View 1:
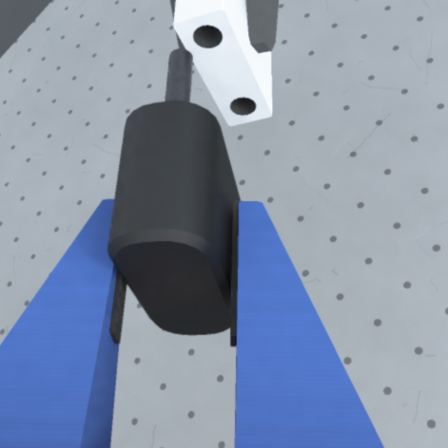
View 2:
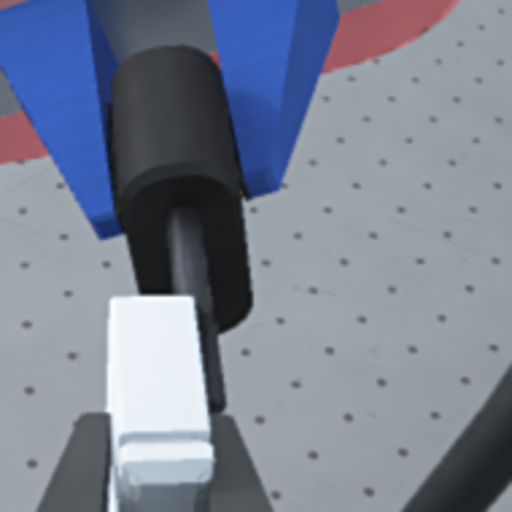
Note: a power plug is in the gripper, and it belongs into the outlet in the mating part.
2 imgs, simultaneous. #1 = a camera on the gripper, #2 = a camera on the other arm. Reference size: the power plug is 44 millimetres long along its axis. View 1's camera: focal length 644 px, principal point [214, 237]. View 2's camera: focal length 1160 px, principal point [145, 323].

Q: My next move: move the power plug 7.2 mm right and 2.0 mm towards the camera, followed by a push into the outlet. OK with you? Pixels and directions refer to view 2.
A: Not yet. That move goes the wrong way. Twist the power plug 11° counterclockwise, as seen from its tail end. Move the power plug 7.2 mm left and 2.0 mm towards the camera. Then guide it straight in.

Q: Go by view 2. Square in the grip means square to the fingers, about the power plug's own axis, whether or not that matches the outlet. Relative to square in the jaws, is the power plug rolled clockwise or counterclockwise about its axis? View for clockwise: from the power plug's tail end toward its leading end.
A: counterclockwise

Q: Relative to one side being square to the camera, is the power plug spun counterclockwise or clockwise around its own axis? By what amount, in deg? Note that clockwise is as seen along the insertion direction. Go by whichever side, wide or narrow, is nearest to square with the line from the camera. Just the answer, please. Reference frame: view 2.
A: clockwise, 2°
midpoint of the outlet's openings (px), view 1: [226, 73]
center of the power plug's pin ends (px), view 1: [192, 92]
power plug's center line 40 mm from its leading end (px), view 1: [180, 274]
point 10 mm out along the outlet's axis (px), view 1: [225, 113]
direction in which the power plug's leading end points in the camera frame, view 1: [0.03, -0.85, 0.52]
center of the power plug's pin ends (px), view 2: [203, 366]
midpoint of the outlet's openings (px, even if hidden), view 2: [146, 372]
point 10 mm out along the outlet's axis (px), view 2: [141, 311]
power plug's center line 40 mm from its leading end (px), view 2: [176, 153]
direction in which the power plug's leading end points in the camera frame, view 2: [0.07, 0.77, -0.64]
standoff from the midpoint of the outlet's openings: 1.5 mm
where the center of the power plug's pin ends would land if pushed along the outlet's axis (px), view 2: [204, 376]
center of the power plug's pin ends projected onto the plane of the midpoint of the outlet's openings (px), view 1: [193, 86]

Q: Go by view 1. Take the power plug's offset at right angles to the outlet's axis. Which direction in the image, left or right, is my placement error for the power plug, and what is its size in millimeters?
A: Left, 6.3 mm

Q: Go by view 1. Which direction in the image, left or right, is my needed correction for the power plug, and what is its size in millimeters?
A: Right, 6.3 mm
